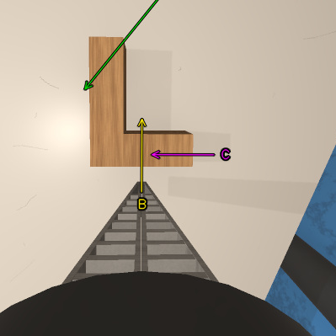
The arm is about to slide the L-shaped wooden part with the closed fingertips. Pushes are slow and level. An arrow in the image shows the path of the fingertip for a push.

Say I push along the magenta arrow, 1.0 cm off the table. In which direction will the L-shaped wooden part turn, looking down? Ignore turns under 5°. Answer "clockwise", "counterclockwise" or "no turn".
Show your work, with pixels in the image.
The push goes from [213, 154] to [152, 154].
In the image, it goes mostly left.
The center of mass is at [126, 119].
The push's line passes below the center of mass.
Pushing left, below the center of mass, turns it clockwise.
Answer: clockwise
